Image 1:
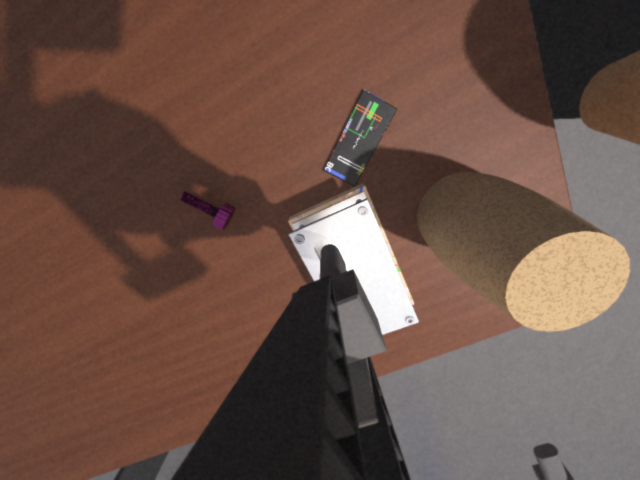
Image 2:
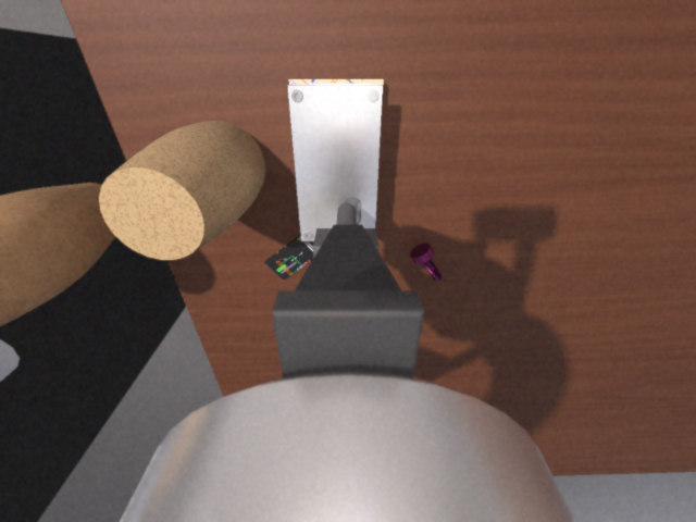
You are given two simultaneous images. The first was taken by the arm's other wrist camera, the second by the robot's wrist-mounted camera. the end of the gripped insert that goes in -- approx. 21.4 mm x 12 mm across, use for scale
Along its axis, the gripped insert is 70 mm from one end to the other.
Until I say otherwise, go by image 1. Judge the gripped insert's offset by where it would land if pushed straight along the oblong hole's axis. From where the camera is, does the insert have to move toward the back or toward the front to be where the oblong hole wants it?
back
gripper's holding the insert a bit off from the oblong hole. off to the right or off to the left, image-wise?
to the right
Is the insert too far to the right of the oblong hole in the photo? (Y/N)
Y
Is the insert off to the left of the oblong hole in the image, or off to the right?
It's off to the right.
